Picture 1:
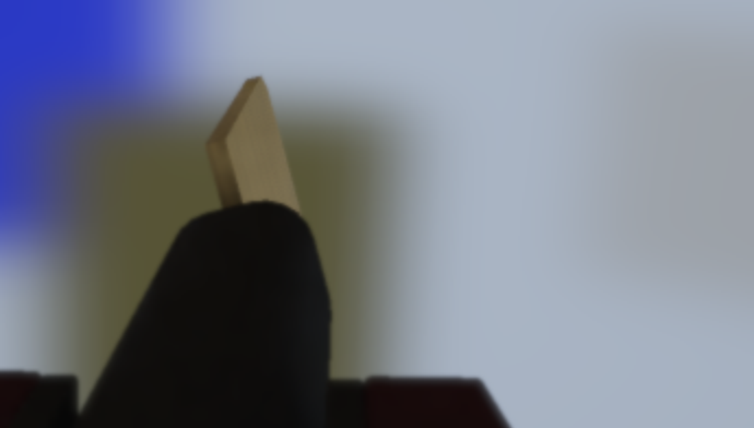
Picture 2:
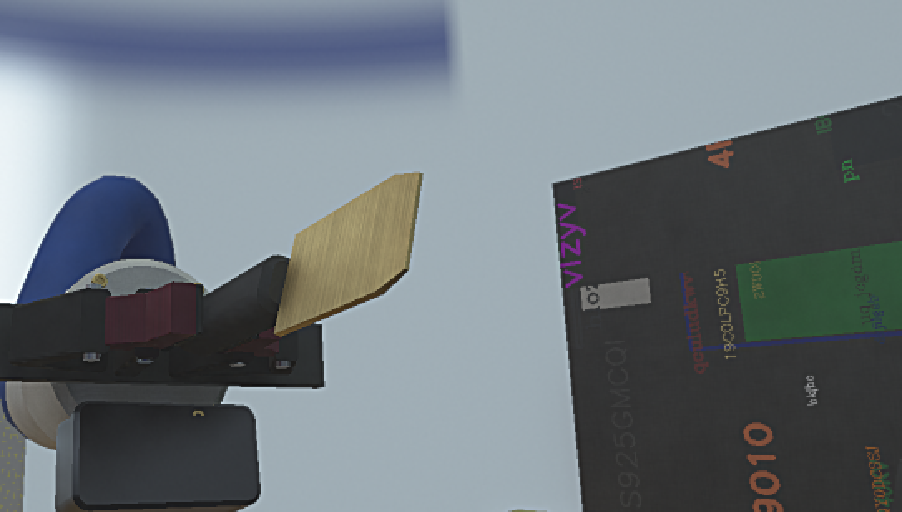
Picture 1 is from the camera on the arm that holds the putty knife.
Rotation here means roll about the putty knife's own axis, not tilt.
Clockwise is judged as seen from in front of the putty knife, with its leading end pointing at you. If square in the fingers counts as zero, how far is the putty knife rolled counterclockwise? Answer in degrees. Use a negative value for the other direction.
-15

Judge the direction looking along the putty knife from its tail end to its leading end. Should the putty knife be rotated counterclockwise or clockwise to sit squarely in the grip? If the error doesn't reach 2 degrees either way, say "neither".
clockwise

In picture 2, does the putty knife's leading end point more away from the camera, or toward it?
toward

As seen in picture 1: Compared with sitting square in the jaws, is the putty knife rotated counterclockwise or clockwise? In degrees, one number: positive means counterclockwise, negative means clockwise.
15

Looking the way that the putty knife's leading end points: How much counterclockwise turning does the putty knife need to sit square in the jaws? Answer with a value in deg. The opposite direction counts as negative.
-15
